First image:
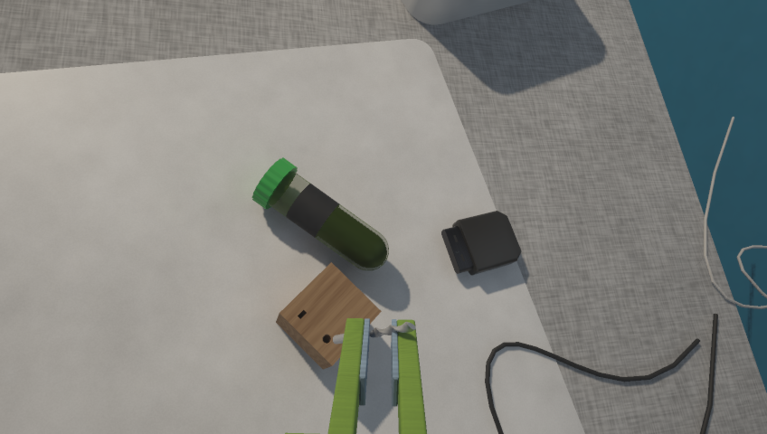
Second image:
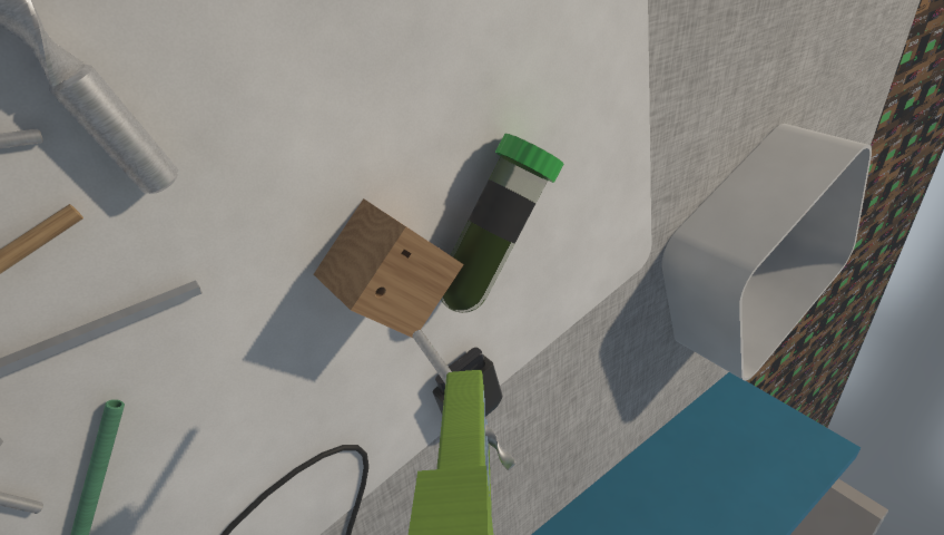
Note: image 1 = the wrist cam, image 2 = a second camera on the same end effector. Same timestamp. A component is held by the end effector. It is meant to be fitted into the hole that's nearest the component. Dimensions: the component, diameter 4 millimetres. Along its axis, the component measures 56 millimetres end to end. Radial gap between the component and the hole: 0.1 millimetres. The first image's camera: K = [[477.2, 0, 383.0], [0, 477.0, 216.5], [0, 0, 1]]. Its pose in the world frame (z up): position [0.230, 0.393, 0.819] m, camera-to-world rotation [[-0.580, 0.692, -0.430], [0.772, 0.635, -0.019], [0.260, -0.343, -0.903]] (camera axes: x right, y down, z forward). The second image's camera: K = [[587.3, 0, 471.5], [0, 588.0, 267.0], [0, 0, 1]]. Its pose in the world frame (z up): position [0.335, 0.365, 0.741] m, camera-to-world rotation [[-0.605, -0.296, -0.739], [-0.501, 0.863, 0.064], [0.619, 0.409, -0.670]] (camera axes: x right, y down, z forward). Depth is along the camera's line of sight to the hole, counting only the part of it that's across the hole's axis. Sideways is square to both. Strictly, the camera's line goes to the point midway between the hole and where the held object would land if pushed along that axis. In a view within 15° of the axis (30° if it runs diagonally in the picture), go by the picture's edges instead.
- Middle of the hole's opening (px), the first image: (326, 339)
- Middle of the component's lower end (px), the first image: (336, 339)
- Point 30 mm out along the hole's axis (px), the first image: (337, 331)
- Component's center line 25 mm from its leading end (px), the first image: (366, 334)
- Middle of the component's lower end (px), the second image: (416, 332)
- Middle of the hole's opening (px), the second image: (380, 292)
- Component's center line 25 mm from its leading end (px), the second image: (456, 388)
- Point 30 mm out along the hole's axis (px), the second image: (424, 329)
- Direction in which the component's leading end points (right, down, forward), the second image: [-0.57, -0.68, 0.47]
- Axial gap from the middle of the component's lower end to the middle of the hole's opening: 30.5 mm
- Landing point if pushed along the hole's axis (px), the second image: (372, 294)
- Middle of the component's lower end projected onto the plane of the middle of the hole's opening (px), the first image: (325, 346)

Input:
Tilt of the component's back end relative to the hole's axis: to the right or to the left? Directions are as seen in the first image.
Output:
Right

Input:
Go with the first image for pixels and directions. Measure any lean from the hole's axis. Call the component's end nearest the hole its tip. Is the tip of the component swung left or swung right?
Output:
It's swung left.

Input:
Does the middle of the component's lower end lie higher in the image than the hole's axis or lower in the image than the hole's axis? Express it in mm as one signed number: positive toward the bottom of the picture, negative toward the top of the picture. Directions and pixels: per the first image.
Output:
3.6

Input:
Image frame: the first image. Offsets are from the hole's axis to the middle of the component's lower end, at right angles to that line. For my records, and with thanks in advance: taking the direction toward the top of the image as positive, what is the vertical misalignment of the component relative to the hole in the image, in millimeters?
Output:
-3.6 mm

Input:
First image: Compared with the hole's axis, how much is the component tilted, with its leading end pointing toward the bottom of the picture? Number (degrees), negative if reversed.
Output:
-0.4

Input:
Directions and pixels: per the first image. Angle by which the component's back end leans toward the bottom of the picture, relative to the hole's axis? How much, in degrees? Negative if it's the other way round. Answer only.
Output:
0.4
